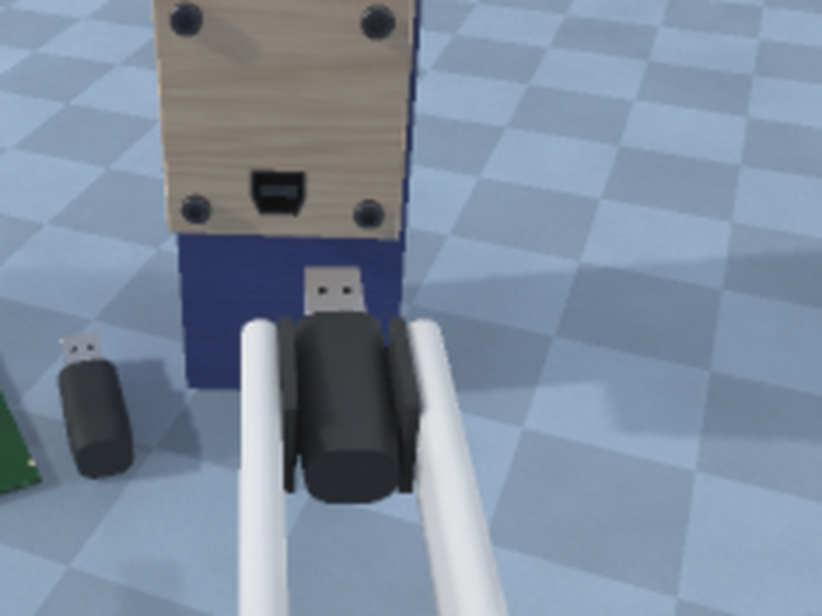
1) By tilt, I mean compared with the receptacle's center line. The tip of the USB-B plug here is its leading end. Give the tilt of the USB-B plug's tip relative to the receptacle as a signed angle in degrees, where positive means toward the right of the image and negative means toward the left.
-6°

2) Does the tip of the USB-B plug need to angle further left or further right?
Further right

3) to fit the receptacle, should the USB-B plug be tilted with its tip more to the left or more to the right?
right

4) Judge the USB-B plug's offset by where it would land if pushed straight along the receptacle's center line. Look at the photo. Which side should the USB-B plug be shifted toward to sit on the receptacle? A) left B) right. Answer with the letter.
A

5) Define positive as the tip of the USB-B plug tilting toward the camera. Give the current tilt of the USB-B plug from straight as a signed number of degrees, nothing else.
3
